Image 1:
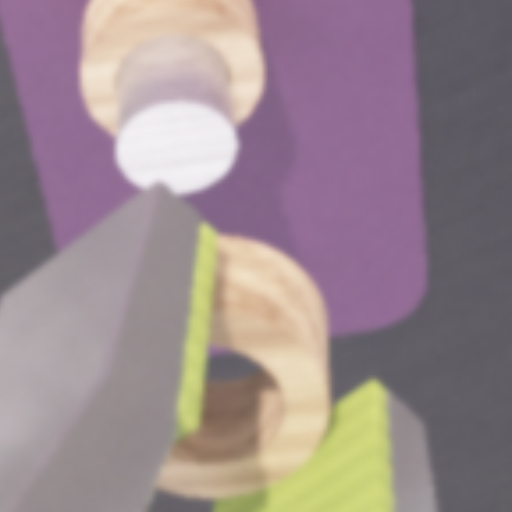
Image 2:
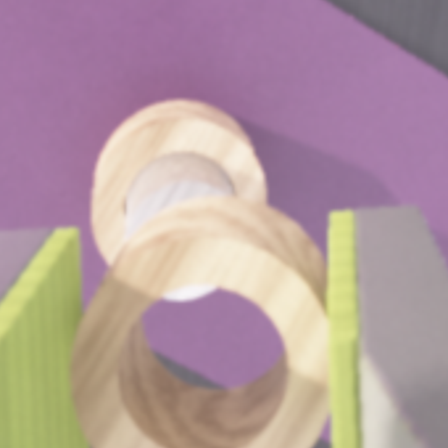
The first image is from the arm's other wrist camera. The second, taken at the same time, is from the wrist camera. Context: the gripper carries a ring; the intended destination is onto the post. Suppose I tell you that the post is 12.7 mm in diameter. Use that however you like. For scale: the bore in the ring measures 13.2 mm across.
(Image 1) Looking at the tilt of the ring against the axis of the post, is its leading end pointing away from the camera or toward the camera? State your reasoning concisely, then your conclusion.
If it were straight, the ring would be seen about 50° from end-on
It's seen about 41° from end-on
Its rear end leans 50 - 41 = 9° toward the camera, so its leading end points away from the camera
Answer: Away
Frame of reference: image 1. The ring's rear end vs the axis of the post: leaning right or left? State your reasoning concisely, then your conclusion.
Leading end at (216, 325)
10 mm back along its center line: (209, 407)
If it were straight, that would be at (223, 419)
The difference has a component of 14.0 px left
At about 11.66 px/mm, that's 14.0 / 11.66 = 1.2 mm
Its rear end leans asin(1.2 / 10) = 7° that way, so its leading end points right
Answer: Left
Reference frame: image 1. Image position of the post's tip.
(176, 148)
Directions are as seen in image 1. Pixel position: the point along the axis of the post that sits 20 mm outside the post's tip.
(184, 296)
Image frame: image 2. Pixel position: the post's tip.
(184, 240)
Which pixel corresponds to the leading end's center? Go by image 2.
(218, 313)
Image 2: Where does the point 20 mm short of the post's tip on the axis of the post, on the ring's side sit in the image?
(194, 322)
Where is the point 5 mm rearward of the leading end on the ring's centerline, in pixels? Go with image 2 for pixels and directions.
(211, 340)
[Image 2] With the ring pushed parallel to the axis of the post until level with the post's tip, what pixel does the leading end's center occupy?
(202, 219)
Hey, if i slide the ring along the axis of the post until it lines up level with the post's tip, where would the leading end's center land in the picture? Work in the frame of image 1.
(203, 147)
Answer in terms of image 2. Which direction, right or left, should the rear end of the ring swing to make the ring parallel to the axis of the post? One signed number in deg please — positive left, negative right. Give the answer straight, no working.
-11
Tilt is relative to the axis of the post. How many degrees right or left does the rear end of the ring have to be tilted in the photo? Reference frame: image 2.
11° right.
